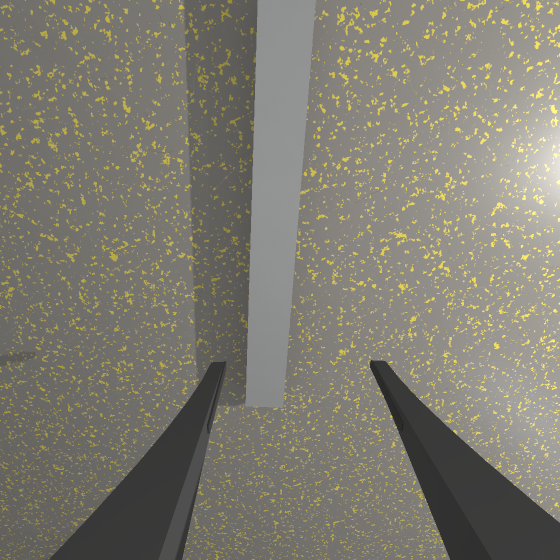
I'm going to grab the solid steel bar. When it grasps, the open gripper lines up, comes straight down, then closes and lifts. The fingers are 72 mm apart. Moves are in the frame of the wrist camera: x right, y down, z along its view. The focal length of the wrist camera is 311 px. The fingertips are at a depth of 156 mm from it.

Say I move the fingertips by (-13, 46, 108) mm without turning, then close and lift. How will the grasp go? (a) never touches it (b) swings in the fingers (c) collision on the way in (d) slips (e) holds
b

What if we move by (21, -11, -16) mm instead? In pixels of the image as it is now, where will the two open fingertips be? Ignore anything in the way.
(267, 349) and (427, 347)

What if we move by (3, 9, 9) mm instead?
(234, 377) and (369, 376)

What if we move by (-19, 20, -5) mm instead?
(186, 407) and (334, 406)

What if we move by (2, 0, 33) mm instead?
(239, 349) and (357, 348)
